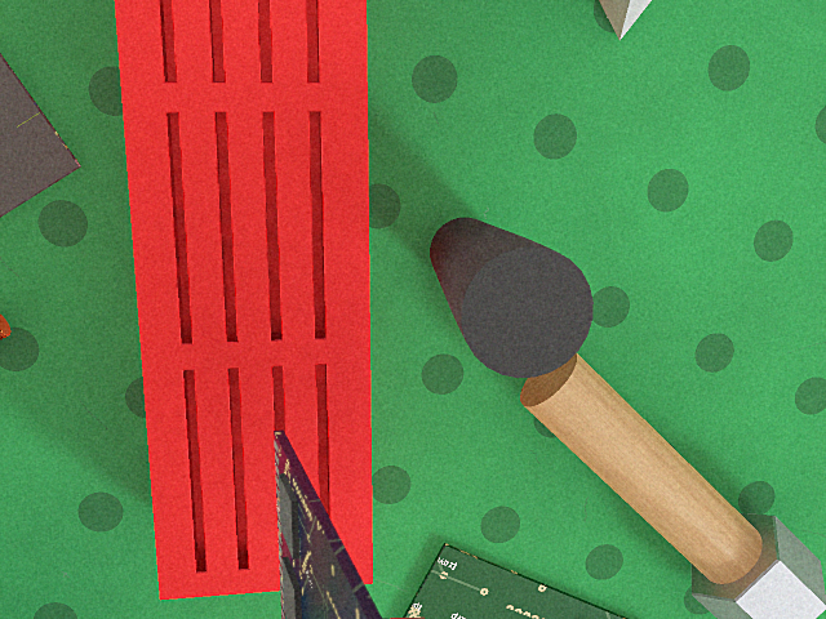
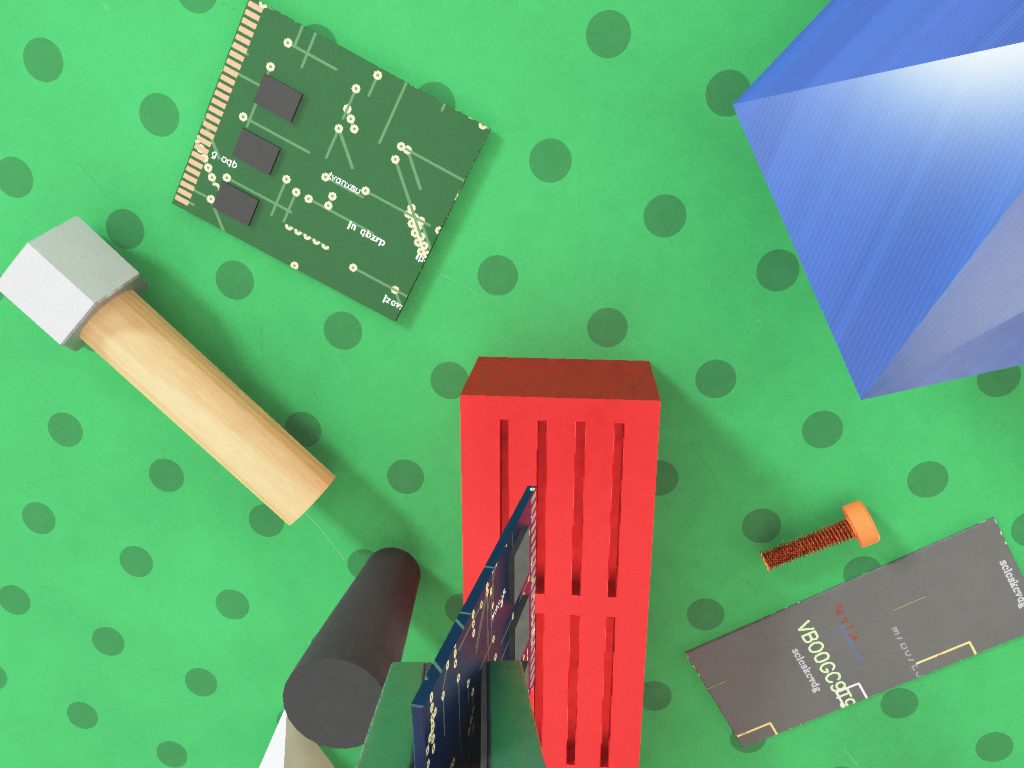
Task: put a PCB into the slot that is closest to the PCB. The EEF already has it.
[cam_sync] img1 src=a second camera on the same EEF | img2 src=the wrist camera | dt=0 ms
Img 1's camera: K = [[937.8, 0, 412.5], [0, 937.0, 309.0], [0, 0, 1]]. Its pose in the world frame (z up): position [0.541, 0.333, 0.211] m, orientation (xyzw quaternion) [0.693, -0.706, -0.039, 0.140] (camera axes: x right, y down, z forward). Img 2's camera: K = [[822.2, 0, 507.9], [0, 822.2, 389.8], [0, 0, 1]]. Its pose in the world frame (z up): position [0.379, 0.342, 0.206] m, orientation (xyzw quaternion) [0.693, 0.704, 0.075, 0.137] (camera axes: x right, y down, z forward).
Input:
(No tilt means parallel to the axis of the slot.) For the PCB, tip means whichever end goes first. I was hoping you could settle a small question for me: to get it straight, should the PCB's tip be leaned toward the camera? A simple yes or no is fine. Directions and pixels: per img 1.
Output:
Yes

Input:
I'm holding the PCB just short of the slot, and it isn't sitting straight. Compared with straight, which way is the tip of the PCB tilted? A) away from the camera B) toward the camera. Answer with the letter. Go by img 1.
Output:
A

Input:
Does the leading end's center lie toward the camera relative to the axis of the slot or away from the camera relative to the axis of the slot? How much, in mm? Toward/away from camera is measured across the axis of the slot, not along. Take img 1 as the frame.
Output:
0.0 mm

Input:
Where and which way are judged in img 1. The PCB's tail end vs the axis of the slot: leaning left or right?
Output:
right

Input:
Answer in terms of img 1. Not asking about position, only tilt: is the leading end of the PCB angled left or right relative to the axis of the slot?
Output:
left
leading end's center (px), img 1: x=283, y=551
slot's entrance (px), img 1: x=281, y=469
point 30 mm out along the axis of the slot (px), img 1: x=282, y=541
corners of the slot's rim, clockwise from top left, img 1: x=272, y=366, x=282, y=366, x=290, y=566, x=279, y=566
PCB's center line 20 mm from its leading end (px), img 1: x=306, y=612
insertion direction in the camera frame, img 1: [-0.14, -0.25, 0.96]
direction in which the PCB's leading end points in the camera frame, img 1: [-0.30, -0.21, 0.93]
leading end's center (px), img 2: x=531, y=587
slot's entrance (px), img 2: x=540, y=510
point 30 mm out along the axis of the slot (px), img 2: x=532, y=577
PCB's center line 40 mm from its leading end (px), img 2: x=471, y=733
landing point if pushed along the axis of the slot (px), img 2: x=540, y=510
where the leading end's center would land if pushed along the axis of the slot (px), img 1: x=281, y=469

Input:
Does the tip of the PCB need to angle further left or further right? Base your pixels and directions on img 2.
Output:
Further left

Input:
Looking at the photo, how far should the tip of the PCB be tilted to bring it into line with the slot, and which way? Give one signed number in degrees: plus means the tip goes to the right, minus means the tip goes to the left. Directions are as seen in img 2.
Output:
-9°
